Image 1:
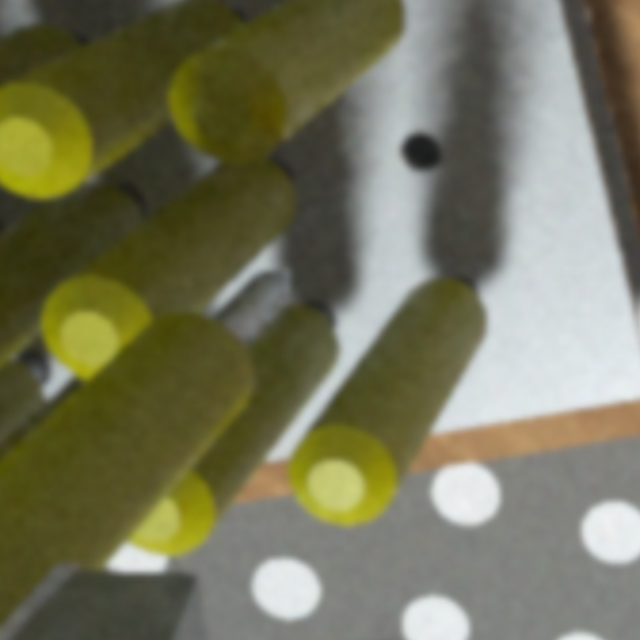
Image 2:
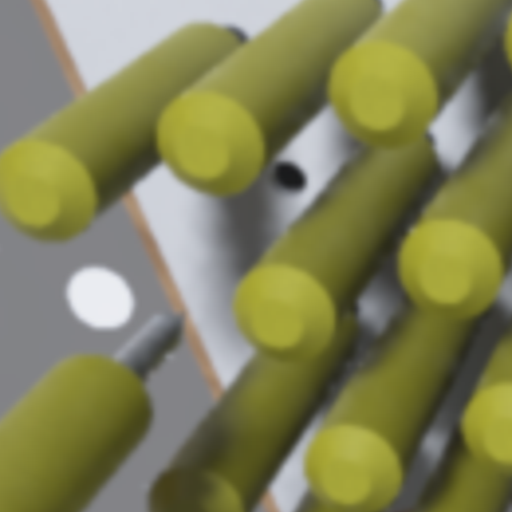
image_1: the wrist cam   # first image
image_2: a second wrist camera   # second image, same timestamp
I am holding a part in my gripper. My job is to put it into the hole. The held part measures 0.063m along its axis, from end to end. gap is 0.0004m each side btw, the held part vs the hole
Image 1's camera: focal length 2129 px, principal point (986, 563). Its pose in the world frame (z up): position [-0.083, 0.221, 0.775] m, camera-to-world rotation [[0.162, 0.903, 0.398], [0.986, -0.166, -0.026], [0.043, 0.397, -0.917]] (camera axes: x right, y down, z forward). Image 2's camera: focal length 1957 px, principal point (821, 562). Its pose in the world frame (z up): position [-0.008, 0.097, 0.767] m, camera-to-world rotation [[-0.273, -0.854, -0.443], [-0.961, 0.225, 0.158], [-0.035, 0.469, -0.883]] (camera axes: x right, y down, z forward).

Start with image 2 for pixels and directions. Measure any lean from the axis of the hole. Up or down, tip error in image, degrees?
Down 2°
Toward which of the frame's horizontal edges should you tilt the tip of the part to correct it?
Toward the top edge
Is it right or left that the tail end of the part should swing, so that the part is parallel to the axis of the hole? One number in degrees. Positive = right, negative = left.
-2
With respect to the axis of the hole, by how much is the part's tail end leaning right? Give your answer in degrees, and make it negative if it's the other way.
2
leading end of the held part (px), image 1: (286, 271)
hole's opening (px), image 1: (420, 152)
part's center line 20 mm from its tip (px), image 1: (198, 363)
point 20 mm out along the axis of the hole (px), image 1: (372, 204)
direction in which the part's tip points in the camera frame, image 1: [0.00, -0.43, 0.90]
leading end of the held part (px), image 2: (181, 314)
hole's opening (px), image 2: (288, 179)
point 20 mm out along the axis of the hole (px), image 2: (228, 243)
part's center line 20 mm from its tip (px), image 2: (101, 401)
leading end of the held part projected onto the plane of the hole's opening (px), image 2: (309, 173)
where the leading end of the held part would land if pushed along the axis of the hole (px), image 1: (396, 155)
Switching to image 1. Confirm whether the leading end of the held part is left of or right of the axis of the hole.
left
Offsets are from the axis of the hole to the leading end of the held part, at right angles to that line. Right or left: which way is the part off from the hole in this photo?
It's off to the left.
